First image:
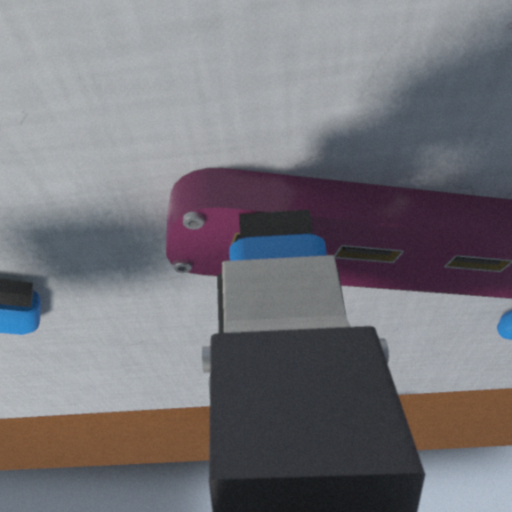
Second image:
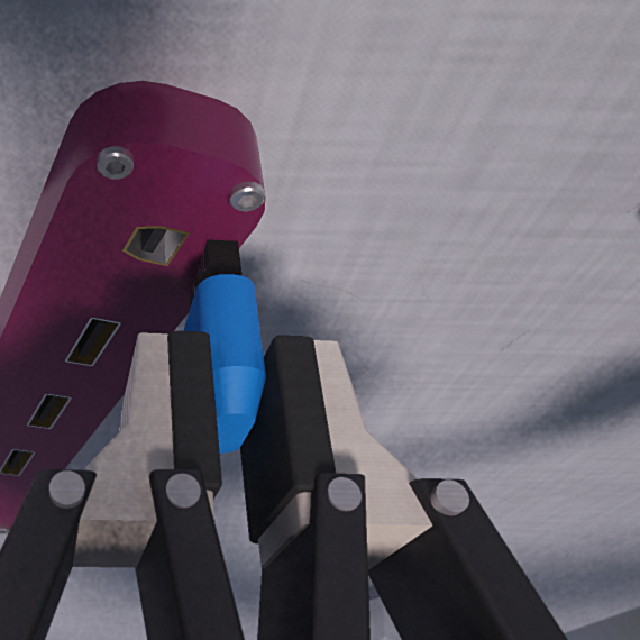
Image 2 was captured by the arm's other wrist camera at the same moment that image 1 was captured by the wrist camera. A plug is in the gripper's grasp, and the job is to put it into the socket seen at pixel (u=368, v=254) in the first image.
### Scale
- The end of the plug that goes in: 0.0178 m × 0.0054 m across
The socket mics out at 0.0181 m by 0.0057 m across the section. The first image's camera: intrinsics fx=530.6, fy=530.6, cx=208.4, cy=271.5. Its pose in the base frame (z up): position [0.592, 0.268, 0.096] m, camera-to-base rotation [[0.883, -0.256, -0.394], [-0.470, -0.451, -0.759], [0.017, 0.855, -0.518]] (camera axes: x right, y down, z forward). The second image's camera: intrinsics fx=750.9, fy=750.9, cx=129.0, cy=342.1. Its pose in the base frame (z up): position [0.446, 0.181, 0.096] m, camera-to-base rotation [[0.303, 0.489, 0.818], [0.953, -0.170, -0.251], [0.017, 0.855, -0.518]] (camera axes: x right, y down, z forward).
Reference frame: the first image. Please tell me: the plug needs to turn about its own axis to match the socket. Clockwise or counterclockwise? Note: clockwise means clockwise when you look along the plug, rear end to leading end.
clockwise

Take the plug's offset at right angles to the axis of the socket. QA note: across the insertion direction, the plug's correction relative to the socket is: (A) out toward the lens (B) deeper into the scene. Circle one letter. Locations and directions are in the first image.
B

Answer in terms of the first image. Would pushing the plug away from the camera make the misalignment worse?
No

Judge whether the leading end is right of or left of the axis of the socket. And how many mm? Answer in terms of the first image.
left, 23.1 mm

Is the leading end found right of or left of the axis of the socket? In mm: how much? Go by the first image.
left, 23.1 mm
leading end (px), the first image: (273, 217)
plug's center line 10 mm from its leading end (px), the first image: (277, 250)
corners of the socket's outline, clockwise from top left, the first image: (342, 246), (402, 251), (392, 261), (334, 256)
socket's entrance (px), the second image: (91, 342)
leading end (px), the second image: (212, 270)
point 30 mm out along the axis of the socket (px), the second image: (90, 477)
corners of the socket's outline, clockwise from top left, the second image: (92, 318), (118, 323), (91, 364), (66, 360)
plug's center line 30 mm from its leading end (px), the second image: (226, 419)
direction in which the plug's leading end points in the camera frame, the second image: [-0.02, -0.86, 0.52]
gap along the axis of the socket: 0.2 mm
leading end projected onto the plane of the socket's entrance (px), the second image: (212, 269)
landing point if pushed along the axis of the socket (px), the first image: (273, 217)
